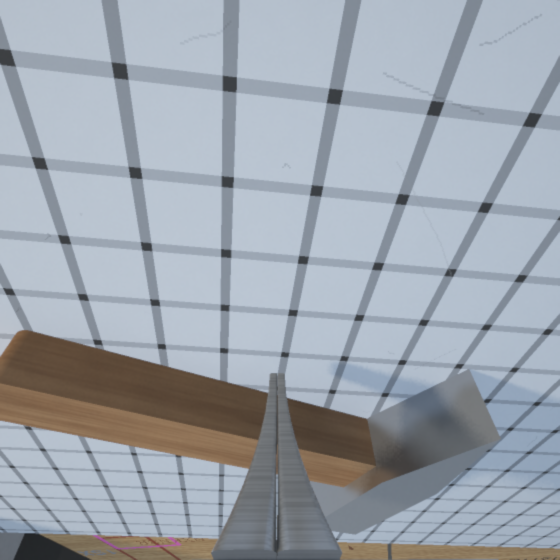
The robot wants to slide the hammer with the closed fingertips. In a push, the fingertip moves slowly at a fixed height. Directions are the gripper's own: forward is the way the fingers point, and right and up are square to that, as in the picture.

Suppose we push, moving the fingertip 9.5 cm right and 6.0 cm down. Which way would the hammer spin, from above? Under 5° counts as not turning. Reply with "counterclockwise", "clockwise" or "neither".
clockwise

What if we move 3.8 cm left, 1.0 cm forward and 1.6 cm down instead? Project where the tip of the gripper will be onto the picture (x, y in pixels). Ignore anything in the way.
[181, 381]
